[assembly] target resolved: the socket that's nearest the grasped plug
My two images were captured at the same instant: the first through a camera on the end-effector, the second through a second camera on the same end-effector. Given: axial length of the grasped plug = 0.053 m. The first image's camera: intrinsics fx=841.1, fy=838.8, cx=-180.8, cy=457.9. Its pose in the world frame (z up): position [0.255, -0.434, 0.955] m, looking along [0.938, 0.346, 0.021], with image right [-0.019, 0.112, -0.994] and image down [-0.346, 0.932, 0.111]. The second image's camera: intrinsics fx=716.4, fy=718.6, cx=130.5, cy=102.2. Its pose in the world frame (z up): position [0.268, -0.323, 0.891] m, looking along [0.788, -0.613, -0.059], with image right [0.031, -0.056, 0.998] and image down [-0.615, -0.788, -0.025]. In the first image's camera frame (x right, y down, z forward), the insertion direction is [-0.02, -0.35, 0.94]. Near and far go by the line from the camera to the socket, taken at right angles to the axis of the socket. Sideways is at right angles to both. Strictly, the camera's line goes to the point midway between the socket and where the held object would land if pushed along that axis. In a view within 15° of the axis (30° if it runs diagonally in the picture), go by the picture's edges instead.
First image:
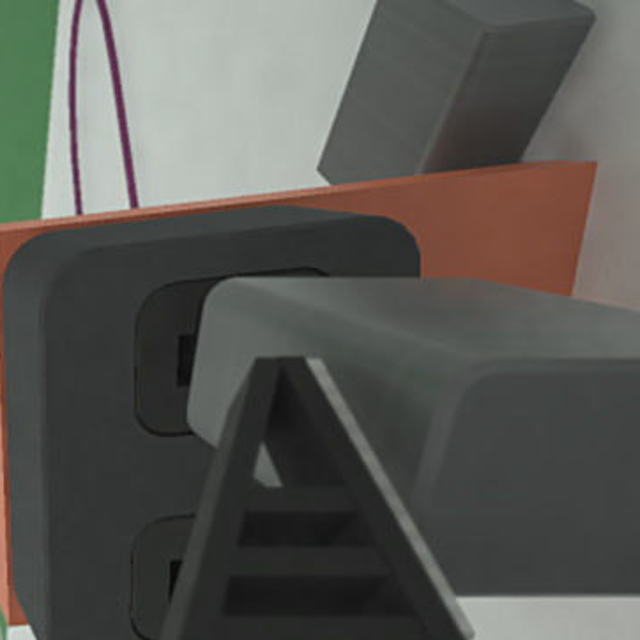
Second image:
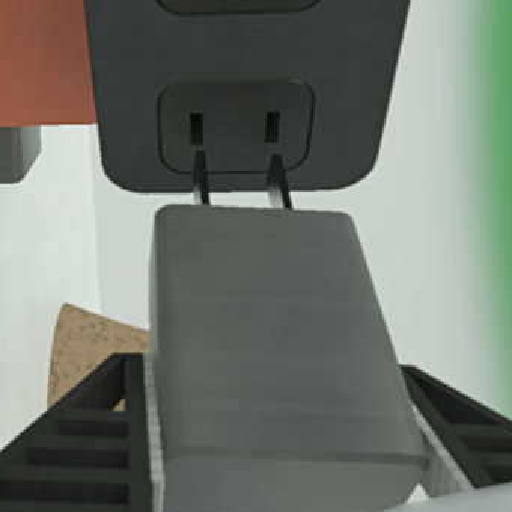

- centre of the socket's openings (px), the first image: [234, 355]
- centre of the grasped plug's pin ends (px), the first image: [251, 325]
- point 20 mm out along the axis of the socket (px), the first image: [323, 397]
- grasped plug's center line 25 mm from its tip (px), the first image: [376, 376]
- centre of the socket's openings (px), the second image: [234, 128]
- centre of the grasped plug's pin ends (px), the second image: [235, 164]
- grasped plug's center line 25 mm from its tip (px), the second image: [253, 284]
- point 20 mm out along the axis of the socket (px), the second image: [245, 215]
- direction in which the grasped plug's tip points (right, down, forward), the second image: [0.01, -0.61, 0.79]
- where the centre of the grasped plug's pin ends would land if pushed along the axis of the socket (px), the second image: [233, 149]
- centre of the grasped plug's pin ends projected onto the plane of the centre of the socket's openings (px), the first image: [236, 319]

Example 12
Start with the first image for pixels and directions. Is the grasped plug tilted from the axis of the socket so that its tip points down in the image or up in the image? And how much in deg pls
up, 1°

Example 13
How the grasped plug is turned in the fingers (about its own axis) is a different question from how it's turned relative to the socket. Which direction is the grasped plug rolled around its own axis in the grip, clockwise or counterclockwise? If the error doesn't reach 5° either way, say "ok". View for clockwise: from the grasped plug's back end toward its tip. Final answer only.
ok

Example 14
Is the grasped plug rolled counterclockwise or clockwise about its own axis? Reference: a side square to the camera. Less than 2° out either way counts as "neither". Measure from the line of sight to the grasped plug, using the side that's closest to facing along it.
counterclockwise

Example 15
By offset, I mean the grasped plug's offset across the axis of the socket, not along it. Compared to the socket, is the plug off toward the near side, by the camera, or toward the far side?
Toward the near side, 2.3 mm.

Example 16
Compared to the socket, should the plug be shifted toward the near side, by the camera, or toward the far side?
Toward the far side, 2.3 mm.

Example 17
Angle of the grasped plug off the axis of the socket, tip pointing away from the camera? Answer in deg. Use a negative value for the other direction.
1

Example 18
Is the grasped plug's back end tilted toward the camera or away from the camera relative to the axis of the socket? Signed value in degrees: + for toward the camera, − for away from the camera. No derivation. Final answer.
1

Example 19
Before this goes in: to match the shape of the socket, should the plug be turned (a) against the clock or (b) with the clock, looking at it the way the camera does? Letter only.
a

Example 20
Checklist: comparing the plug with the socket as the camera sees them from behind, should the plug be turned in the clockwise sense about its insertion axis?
No
